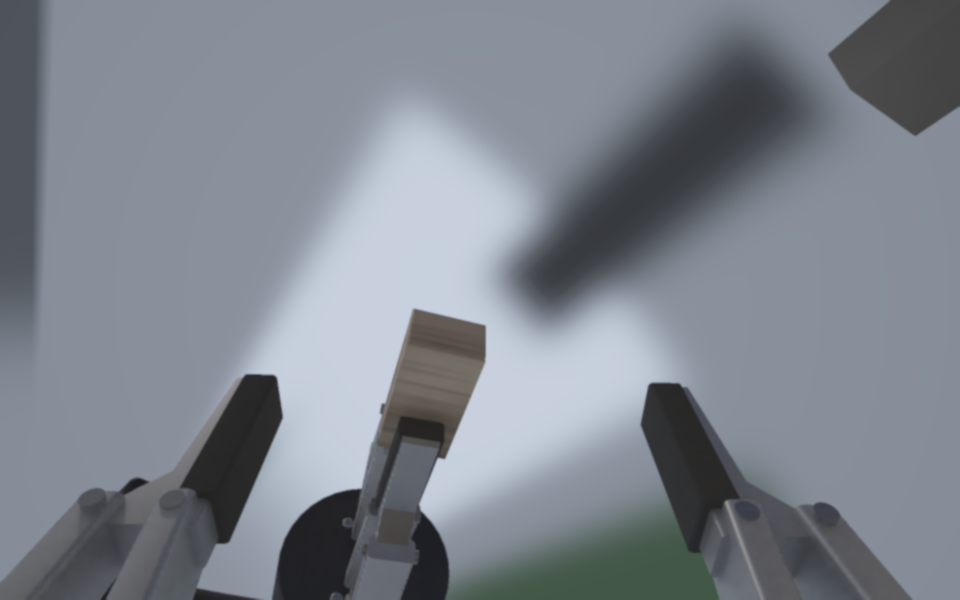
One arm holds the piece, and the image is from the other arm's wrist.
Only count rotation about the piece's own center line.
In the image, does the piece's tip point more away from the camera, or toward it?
toward

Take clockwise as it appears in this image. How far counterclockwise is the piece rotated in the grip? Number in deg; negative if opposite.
-3
